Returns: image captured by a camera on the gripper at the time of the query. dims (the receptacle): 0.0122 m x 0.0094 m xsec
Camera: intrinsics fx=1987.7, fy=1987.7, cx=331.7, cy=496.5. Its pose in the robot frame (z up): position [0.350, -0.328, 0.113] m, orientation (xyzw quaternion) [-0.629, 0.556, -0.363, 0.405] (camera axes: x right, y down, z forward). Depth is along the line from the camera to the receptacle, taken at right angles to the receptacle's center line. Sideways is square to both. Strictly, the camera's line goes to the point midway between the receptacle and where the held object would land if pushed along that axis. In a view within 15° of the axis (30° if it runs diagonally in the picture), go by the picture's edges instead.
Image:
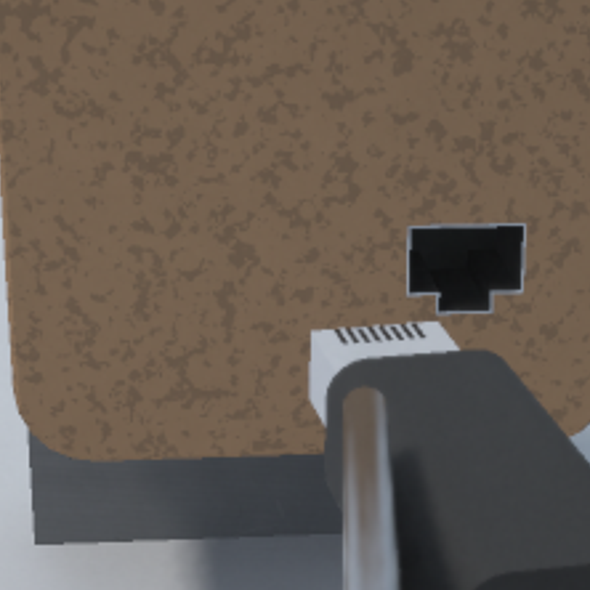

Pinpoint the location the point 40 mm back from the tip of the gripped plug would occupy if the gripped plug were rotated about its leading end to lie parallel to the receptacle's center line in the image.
(441, 553)
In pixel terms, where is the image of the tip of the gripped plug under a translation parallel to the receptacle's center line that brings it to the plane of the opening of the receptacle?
(331, 242)
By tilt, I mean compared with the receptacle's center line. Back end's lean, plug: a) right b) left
a
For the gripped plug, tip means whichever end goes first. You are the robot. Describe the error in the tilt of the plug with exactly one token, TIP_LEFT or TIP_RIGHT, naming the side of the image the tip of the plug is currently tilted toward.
TIP_LEFT
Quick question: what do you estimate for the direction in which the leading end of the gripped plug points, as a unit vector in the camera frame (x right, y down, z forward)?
[-0.23, -0.43, 0.88]
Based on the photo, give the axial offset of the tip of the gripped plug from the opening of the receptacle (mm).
36.2 mm
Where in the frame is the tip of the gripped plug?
(373, 359)
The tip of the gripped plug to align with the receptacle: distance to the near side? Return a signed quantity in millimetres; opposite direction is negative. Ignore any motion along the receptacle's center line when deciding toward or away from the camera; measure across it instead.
-8.1
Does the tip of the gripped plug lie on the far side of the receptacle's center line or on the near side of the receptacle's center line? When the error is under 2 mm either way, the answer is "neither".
near side
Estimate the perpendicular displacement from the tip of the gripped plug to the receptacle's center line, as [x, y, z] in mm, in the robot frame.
[3.2, -14.1, -2.3]
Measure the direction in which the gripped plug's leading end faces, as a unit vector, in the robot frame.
[0.94, 0.34, 0.03]
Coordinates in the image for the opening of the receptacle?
(465, 259)
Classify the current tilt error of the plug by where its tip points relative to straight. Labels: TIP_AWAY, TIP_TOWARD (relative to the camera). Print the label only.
TIP_TOWARD
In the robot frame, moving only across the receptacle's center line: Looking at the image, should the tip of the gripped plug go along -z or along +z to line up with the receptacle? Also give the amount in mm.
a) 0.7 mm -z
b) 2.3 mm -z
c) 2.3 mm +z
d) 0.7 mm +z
b
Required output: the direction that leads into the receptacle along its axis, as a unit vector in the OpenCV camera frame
[-0.10, -0.41, 0.91]
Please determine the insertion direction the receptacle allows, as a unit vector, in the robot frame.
[0.98, 0.22, 0.00]
